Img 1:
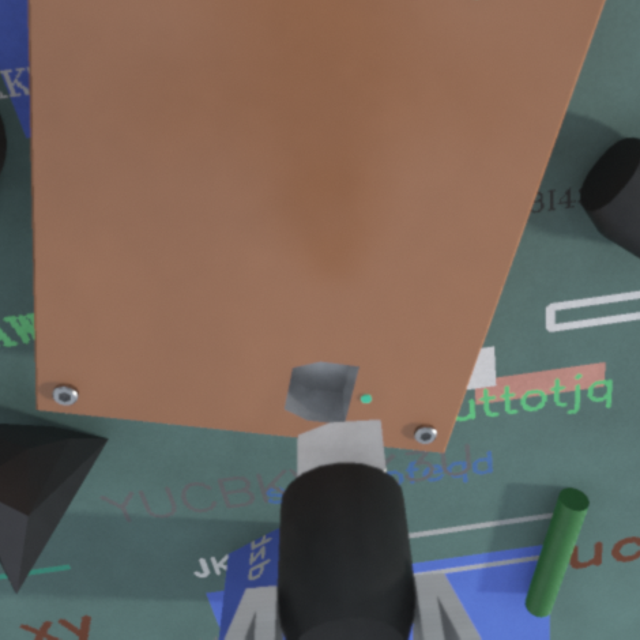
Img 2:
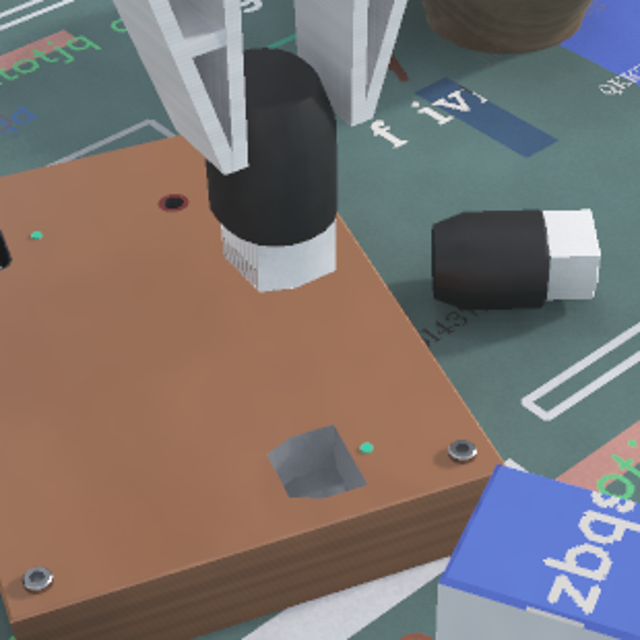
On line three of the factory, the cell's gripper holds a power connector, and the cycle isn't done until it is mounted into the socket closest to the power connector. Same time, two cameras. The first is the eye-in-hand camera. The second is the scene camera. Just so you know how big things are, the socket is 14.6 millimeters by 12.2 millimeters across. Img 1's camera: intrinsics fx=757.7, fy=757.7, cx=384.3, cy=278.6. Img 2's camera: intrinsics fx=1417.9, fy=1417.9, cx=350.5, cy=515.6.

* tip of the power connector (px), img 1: (340, 456)
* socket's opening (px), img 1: (320, 392)
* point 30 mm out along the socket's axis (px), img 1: (321, 519)
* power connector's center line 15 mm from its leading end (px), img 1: (344, 542)
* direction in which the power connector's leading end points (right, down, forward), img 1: [-0.08, -0.56, 0.83]
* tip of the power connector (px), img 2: (275, 260)
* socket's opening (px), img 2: (314, 464)
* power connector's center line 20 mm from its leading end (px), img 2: (269, 144)
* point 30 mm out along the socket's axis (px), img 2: (305, 315)
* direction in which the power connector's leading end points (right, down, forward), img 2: [0.00, 0.66, 0.75]
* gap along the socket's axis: 29.9 mm
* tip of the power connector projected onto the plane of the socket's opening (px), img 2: (286, 408)
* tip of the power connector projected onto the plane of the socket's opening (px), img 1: (335, 335)
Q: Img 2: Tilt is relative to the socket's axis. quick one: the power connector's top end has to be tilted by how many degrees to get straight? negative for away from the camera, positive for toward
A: -2°
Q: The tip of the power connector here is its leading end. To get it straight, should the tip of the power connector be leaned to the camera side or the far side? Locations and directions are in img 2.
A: Lean it 2° to the camera side.
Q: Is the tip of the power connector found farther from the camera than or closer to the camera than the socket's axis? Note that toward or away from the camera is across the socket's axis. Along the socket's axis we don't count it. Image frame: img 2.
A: farther
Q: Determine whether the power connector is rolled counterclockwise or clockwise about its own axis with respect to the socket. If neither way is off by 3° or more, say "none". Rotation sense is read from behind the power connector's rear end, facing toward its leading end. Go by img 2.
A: counterclockwise
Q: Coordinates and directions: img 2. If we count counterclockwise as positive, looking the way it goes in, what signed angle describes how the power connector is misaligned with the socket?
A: 13°
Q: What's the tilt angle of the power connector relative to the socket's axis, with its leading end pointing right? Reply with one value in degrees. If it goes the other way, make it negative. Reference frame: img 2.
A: -1
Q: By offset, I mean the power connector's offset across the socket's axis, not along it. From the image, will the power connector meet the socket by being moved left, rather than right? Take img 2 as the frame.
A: No
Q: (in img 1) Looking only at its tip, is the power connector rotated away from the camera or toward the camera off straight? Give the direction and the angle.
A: Toward the camera, 2°
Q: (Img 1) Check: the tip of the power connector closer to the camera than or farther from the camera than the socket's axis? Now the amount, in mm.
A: 13.3 mm closer
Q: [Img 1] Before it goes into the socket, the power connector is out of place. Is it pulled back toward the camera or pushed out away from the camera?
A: Pulled back
